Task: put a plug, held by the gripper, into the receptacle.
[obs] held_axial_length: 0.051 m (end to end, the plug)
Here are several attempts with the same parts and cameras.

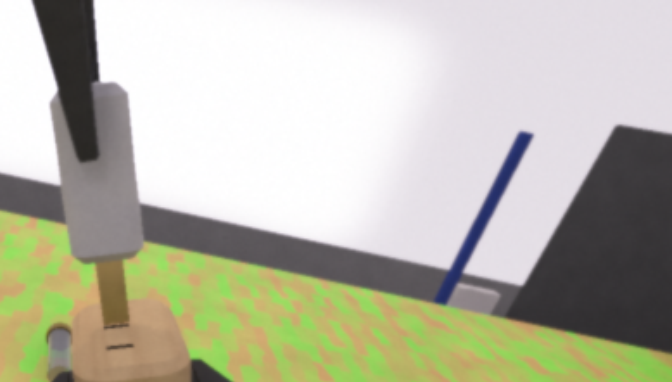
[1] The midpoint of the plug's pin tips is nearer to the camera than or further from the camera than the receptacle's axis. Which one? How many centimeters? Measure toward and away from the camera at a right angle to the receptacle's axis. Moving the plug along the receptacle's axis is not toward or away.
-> 0.00 cm
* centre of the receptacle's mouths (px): (117, 336)

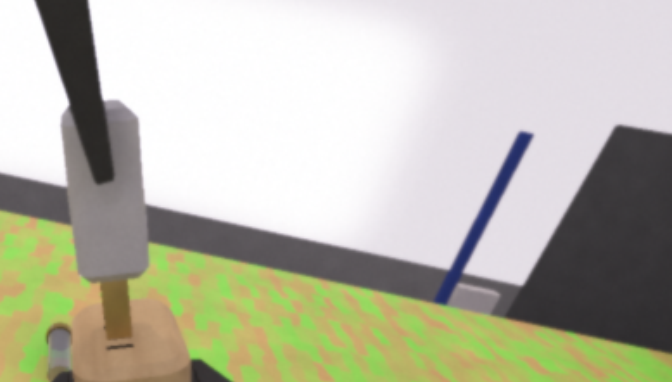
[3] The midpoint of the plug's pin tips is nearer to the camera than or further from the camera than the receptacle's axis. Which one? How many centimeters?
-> further, 0.01 cm
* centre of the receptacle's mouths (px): (117, 336)

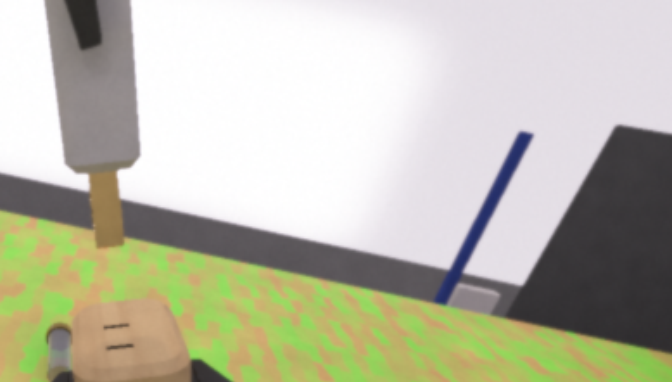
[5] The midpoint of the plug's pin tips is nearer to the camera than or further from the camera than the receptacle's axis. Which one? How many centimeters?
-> 0.00 cm
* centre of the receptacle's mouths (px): (117, 336)

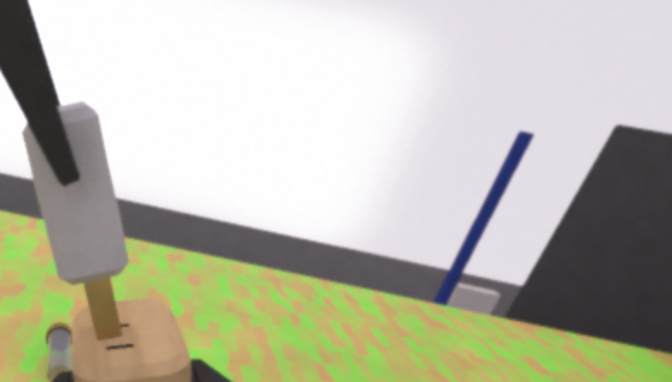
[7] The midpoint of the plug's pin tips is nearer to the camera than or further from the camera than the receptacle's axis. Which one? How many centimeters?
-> nearer, 0.01 cm
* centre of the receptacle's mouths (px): (117, 336)

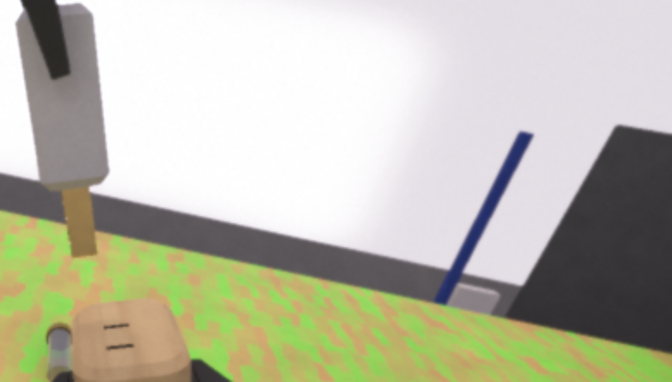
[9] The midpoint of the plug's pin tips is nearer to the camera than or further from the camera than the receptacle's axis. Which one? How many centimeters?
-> further, 1.04 cm
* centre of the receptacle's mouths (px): (117, 336)
